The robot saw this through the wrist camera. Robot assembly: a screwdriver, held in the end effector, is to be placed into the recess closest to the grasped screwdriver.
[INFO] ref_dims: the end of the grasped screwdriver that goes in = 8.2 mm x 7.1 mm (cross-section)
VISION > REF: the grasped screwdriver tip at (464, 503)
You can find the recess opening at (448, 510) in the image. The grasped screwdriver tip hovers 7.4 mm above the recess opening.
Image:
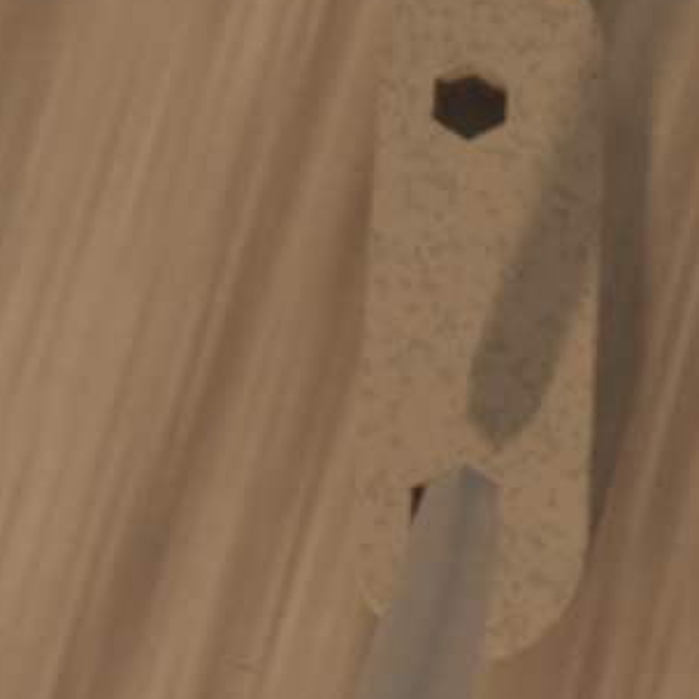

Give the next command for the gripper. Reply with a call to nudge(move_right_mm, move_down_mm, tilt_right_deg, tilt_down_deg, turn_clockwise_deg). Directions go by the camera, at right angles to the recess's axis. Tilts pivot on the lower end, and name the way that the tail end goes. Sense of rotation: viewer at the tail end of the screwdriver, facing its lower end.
nudge(-2.0, 0.1, 1, -21, 3)

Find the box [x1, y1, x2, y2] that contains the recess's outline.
[409, 469, 487, 552]

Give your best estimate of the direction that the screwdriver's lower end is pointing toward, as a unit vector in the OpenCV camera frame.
[0.00, -0.21, 0.98]

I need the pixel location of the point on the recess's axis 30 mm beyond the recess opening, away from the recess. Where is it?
(427, 479)

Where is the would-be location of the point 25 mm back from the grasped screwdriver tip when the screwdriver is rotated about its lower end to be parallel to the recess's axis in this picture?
(448, 475)

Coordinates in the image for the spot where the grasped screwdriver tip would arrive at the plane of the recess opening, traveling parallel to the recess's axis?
(468, 509)

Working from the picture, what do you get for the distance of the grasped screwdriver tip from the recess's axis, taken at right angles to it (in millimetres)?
2.0 mm
